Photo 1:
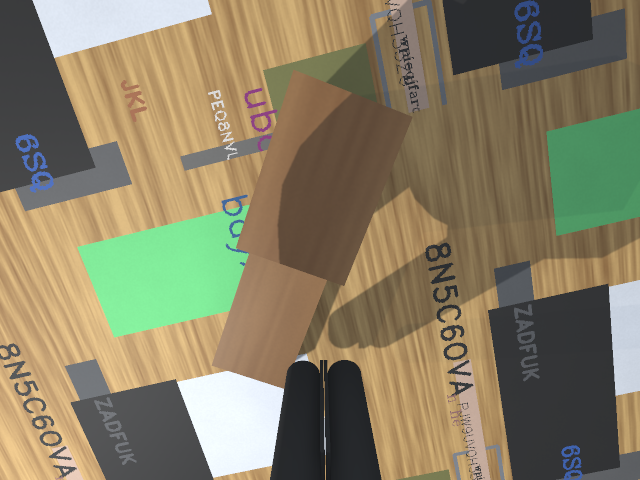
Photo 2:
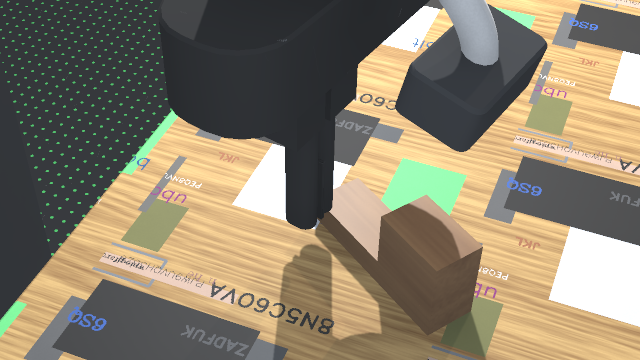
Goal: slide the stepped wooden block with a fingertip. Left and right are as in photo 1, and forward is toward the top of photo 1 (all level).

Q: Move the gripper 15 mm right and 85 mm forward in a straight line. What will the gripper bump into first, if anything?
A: The stepped wooden block
